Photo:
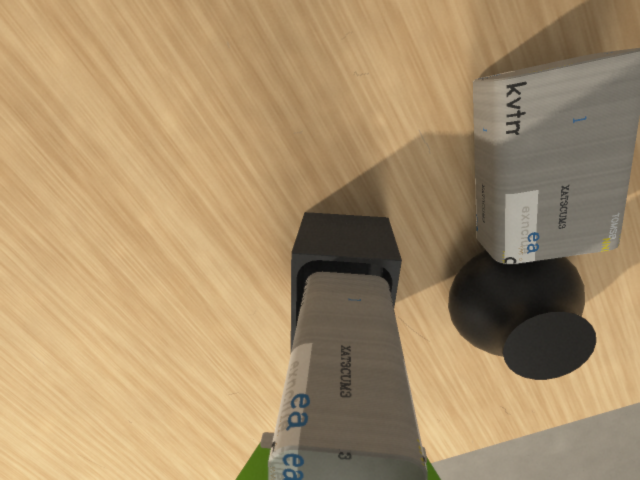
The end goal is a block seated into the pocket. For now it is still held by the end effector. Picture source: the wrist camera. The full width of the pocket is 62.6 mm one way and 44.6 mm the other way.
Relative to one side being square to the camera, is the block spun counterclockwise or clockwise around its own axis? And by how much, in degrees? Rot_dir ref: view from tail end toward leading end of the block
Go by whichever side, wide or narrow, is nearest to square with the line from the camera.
3° clockwise
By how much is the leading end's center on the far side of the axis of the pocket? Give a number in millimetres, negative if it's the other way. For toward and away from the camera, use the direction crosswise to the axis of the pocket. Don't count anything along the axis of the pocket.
2.2
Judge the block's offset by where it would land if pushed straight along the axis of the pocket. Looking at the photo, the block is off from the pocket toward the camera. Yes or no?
No
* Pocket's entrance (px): (341,318)
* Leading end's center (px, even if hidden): (344,323)
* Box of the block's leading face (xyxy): [304, 271, 389, 369]
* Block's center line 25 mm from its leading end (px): (343,360)
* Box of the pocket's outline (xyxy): [295, 258, 395, 370]
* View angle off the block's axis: 38°
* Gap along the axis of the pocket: 1.2 mm
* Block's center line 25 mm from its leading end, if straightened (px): (343,360)
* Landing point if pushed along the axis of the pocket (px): (344,321)
